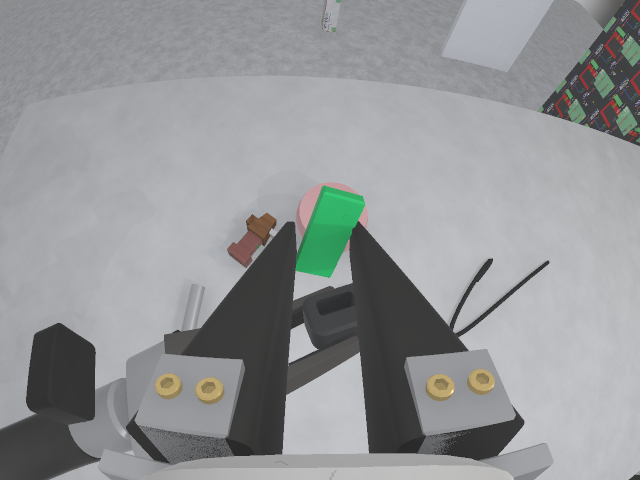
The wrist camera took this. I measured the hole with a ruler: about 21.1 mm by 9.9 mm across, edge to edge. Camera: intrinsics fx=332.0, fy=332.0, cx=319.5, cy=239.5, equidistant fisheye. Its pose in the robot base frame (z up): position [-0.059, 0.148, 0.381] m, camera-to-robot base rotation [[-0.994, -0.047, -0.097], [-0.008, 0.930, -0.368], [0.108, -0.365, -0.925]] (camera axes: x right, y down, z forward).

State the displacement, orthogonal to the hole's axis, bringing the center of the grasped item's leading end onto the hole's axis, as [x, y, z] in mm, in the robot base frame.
[-11.8, -1.8, 0.8]
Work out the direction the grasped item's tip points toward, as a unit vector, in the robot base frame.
[0.22, 0.48, -0.85]
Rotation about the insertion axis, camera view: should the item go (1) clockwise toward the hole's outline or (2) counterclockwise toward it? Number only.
2
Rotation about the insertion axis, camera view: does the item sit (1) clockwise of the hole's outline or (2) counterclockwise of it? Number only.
1
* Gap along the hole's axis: 28.9 mm
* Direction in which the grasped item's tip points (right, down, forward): [-0.31, 0.75, 0.58]
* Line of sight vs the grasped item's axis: 48.8 deg
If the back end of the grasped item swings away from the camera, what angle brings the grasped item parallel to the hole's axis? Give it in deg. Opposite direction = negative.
-7.1
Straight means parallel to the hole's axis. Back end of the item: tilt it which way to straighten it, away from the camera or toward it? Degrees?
Toward the camera, 7.1°
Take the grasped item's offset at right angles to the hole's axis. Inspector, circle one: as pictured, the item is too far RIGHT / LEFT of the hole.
Left
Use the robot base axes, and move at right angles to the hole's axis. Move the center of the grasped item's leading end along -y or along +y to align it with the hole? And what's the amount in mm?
-y, 1.8 mm
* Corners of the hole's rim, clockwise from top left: x=314, y=301, x=350, y=290, x=358, y=304, x=320, y=316
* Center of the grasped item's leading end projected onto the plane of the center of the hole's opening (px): x=313, y=306
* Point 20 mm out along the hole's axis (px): x=337, y=279
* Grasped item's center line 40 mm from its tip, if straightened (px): x=307, y=201
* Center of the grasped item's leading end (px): x=311, y=270
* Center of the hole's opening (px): x=336, y=303
